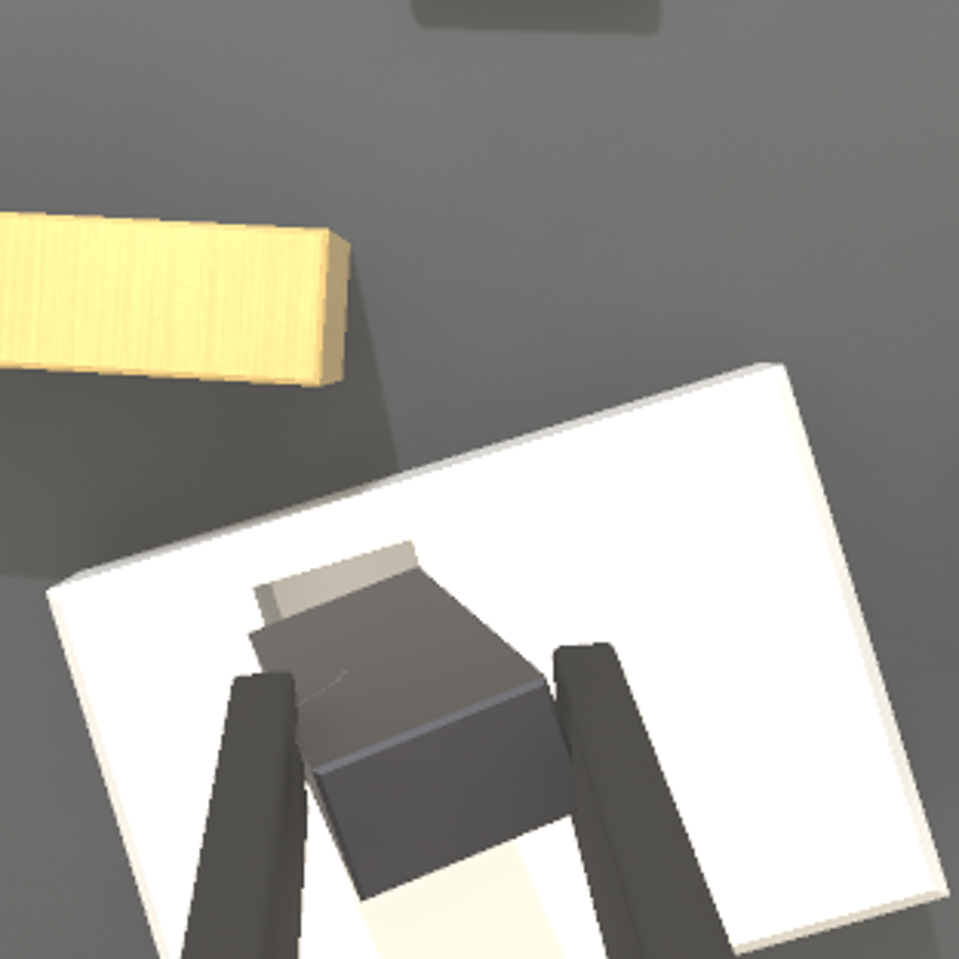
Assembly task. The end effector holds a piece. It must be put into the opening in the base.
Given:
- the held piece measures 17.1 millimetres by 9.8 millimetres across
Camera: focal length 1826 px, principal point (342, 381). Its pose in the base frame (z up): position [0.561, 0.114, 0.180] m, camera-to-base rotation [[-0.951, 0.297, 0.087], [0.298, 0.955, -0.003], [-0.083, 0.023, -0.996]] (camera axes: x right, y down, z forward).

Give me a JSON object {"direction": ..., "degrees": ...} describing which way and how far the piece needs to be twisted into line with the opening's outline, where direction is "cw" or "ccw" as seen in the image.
{"direction": "cw", "degrees": 3}
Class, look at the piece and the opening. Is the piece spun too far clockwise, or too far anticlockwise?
anticlockwise
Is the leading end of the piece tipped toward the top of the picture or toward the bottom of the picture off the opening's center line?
Up
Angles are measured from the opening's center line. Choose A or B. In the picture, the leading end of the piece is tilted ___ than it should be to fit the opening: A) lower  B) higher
B
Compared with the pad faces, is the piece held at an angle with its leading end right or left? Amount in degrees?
10° left
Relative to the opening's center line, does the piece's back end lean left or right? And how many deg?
13° right
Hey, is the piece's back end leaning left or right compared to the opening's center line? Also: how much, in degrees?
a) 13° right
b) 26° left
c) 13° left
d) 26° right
a
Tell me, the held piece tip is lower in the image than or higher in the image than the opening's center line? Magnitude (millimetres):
0.0 mm
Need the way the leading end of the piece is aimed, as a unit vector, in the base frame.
[0.20, -0.10, -0.97]
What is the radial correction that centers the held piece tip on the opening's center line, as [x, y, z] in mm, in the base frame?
[2.1, -0.7, 0.0]
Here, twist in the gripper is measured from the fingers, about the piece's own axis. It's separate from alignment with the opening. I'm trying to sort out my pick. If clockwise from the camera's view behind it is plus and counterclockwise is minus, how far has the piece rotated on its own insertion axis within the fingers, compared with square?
-15°
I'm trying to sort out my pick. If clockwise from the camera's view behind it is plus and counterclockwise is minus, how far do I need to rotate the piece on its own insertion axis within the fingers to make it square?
15°
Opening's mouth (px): (346, 610)
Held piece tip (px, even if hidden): (350, 646)
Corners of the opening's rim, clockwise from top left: (252, 587), (411, 538), (441, 633), (281, 681)
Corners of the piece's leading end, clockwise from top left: (252, 634), (414, 571), (446, 658), (285, 722)
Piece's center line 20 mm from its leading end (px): (386, 695)
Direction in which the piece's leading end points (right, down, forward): [-0.14, -0.06, 0.99]
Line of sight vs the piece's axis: 14°
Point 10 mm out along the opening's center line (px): (338, 624)
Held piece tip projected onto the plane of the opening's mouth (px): (367, 610)
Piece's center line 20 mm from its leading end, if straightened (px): (331, 687)
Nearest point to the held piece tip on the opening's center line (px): (326, 646)
